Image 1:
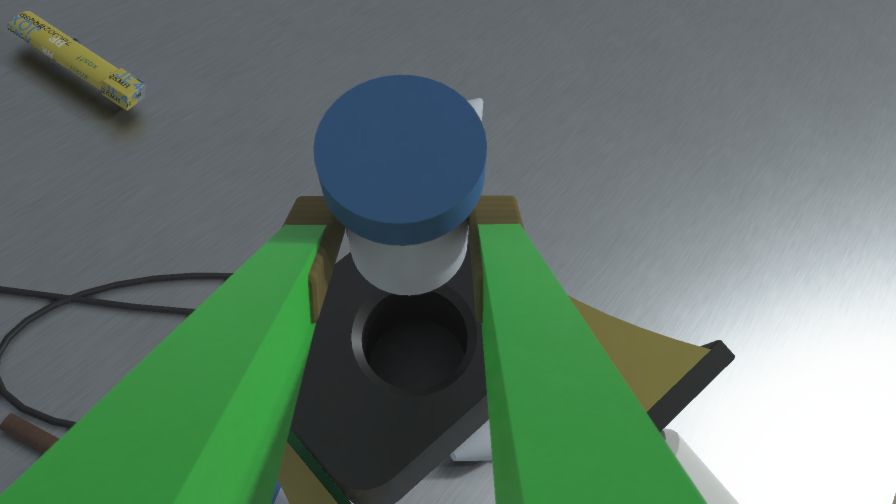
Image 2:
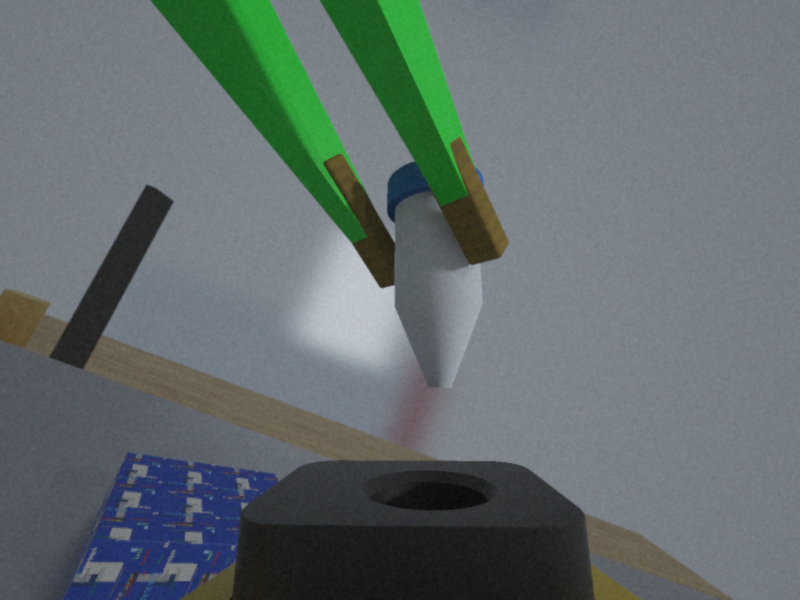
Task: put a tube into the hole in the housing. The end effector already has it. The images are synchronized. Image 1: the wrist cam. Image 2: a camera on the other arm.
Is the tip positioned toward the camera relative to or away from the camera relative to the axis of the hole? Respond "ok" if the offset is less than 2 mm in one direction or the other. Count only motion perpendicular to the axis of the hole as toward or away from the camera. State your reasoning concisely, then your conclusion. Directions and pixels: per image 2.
Image 2: tip at [439, 387], hole at [428, 486]
Image 1: tip at [412, 281], hole at [414, 334]
Let g be the gap along the axis, d the offset away from image 2's camera, and s the offset to the right in image 2
s ≈ 2.9 mm
In image 2 it looks 19.6 mm out along the axis: 0.97 g + 0.25 d = 19.6
In image 1 it looks 10.4 mm out along the axis: 0.33 g + 0.79 d + 0.51 s = 10.4
Solving: g = 19.4 mm, d = 3.2 mm
Final answer: Away
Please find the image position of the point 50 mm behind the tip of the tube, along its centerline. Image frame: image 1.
[400, 148]
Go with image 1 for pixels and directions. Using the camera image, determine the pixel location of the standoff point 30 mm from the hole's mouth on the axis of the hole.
[409, 281]
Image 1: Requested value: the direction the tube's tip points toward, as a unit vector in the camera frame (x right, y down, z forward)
[0.00, 0.42, 0.91]
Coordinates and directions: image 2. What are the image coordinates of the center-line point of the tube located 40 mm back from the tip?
[435, 224]
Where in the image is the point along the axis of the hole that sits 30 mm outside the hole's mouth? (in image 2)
[426, 338]
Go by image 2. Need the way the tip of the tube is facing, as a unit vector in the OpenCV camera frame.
[0.00, 0.97, -0.26]
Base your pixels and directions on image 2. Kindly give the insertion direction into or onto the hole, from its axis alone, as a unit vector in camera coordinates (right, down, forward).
[0.00, 0.97, -0.26]
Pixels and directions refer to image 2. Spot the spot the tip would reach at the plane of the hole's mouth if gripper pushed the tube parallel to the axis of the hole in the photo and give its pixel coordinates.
[442, 482]
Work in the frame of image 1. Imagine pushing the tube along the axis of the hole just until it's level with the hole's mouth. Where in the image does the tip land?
[415, 316]
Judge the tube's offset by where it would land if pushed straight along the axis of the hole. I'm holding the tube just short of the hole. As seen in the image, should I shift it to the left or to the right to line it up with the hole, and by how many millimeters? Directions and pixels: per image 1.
To the left, 0.6 mm
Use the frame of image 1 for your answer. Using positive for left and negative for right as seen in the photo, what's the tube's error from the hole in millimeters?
-0.6 mm
